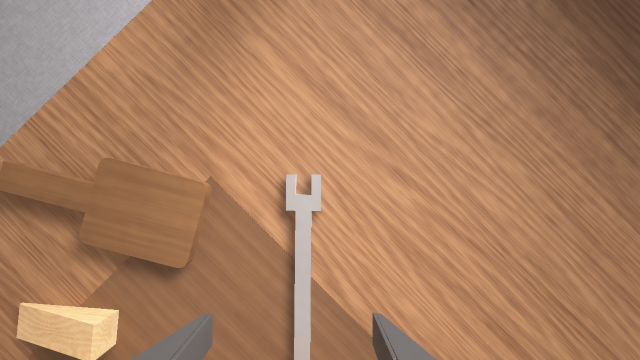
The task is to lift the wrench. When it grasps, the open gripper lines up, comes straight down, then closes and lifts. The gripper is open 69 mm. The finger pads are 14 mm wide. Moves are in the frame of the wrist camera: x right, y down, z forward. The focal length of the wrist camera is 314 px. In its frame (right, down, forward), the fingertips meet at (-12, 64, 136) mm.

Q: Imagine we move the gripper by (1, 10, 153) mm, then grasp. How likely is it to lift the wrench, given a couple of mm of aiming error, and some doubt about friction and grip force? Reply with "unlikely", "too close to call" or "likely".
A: too close to call

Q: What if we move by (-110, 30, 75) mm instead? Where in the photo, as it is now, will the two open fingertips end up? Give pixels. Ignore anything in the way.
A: (87, 319) and (190, 319)

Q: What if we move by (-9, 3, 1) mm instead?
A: (192, 334) and (350, 333)

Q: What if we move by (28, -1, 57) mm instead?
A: (289, 282) and (401, 282)

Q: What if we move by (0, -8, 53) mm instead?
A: (243, 274) and (357, 274)

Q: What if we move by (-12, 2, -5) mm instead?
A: (180, 340) and (345, 339)

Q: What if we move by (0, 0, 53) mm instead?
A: (242, 287) and (357, 286)
